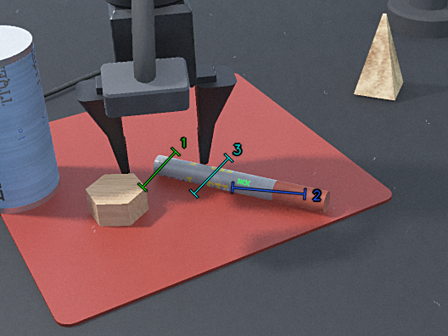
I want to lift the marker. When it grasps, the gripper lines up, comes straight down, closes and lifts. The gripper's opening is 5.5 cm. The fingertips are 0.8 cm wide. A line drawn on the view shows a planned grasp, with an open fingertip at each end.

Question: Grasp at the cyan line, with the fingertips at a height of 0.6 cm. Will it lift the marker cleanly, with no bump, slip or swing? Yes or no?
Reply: Yes
